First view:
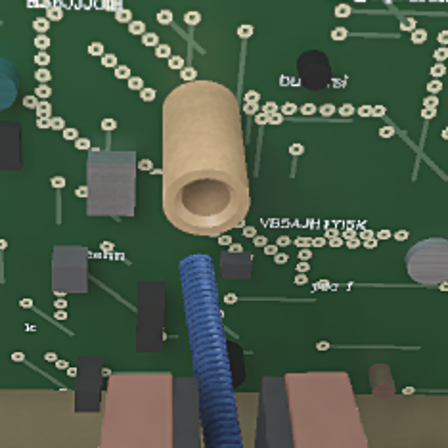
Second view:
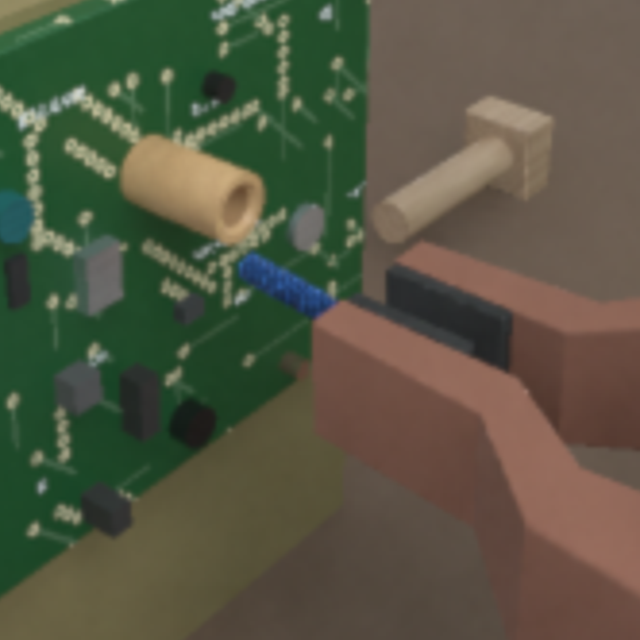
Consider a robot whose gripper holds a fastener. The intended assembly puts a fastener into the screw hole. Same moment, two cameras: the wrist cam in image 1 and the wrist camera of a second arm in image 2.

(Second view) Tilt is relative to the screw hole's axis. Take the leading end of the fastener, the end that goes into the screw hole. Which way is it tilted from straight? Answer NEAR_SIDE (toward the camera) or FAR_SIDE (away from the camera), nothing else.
NEAR_SIDE
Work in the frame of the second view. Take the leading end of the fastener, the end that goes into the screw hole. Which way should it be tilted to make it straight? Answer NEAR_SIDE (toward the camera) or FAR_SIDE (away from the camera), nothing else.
FAR_SIDE
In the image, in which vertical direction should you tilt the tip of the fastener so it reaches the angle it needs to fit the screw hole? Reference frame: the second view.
Down
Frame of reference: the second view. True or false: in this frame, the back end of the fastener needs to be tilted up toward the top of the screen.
True
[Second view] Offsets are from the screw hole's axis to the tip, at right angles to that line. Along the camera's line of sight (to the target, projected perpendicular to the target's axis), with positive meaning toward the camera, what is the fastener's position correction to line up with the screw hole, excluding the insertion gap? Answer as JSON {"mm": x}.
{"mm": 4.1}
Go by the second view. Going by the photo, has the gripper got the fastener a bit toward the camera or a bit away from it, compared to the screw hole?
A bit away from the camera, 4.1 mm.
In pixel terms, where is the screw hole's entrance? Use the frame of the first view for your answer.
(206, 203)
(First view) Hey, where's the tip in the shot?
(195, 262)
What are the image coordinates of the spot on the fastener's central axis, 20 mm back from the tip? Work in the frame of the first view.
(222, 436)
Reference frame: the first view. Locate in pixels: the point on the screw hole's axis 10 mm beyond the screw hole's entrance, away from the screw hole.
(210, 269)
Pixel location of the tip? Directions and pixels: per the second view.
(246, 265)
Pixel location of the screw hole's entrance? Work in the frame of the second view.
(240, 209)
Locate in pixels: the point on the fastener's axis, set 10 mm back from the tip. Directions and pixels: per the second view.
(308, 300)
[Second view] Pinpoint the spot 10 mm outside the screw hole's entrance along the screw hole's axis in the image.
(299, 234)
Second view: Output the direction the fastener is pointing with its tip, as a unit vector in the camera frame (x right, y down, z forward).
[-0.83, -0.43, 0.36]
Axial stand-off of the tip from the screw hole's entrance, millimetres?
1.7 mm
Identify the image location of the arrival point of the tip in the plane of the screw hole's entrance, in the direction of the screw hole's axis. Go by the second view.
(236, 260)
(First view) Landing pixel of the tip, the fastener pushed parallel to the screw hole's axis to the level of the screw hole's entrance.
(195, 252)
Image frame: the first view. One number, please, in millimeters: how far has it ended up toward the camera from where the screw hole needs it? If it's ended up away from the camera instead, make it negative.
-7.5 mm
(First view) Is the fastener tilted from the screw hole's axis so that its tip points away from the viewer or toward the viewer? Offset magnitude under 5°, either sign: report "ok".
toward
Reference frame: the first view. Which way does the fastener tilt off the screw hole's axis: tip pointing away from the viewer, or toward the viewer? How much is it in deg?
toward, 12°
